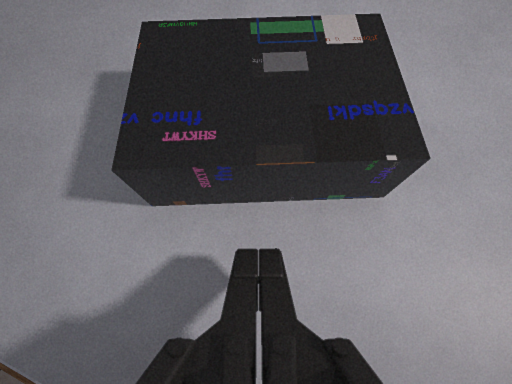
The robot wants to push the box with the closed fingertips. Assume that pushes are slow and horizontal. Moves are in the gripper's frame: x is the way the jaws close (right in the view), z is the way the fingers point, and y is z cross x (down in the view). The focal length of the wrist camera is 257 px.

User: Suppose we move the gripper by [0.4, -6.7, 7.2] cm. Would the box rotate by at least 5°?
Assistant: No.

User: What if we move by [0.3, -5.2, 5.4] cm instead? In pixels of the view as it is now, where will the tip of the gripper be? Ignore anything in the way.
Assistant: [264, 120]

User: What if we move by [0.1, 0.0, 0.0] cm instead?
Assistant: [261, 265]

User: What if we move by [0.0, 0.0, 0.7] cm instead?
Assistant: [258, 255]
